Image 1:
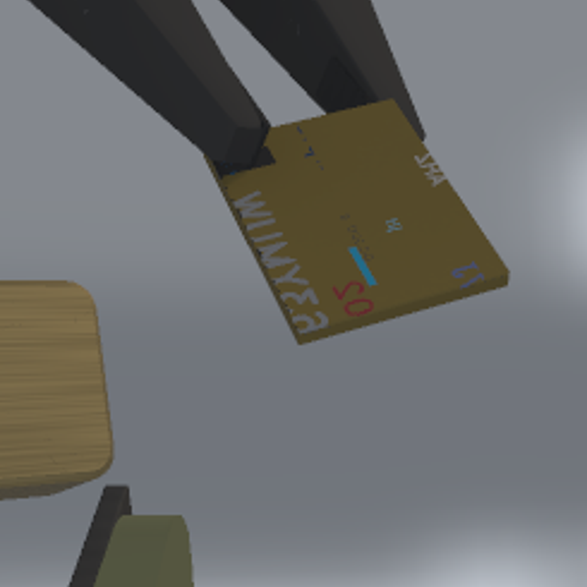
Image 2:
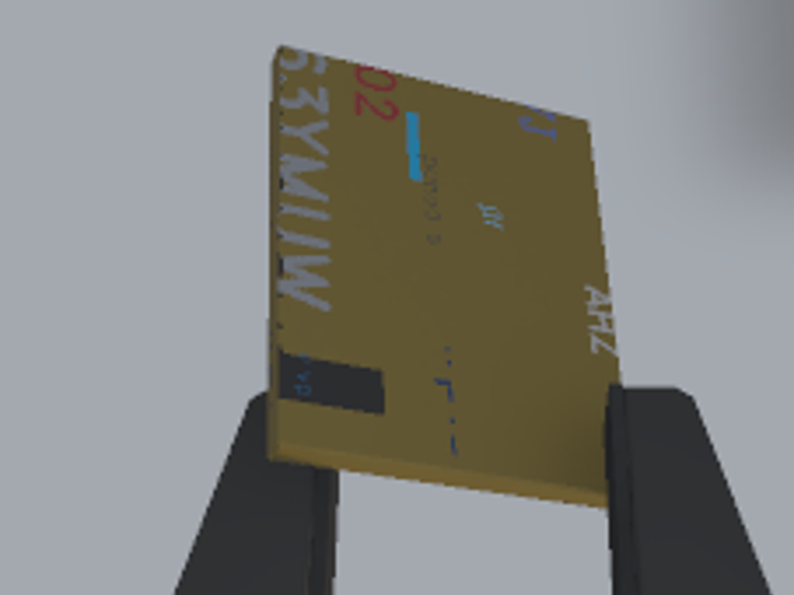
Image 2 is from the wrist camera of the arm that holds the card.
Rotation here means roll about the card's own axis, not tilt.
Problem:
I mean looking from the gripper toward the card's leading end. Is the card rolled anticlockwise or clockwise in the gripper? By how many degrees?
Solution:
Clockwise, 23.3°
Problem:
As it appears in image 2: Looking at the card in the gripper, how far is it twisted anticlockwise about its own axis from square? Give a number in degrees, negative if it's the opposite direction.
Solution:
-23.3
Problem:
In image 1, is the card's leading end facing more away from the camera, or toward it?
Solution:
Toward
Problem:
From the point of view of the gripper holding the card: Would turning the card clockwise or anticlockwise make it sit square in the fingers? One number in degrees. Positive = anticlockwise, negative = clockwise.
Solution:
+23.3
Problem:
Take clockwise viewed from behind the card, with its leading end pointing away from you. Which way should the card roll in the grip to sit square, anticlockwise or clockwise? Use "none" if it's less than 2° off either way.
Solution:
Anticlockwise
